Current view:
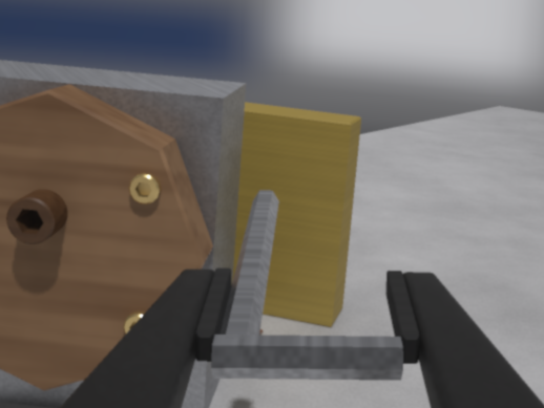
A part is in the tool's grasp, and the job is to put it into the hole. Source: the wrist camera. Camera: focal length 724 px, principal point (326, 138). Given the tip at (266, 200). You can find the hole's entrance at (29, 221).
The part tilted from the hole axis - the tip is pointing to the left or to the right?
Left
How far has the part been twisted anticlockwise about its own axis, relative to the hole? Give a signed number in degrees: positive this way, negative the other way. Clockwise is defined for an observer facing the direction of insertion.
+3.8
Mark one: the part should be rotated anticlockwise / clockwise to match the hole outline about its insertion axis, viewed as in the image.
clockwise
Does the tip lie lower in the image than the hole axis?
No
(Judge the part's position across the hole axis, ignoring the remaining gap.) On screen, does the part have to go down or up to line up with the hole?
Down
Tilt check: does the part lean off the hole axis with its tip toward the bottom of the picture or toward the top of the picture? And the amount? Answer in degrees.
3.8 degrees up
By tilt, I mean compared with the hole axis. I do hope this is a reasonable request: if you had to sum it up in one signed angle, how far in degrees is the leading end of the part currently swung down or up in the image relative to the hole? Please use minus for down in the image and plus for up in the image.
+3.8°
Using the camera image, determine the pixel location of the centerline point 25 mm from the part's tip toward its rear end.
(256, 251)
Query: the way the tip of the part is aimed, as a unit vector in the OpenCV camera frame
[-0.02, -0.25, 0.97]
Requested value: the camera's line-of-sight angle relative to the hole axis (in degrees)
30.0
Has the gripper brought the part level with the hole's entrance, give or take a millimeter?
Yes
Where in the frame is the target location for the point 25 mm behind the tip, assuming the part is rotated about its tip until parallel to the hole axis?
(245, 241)
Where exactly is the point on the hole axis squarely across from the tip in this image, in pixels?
(28, 222)
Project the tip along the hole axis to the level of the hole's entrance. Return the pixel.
(266, 200)
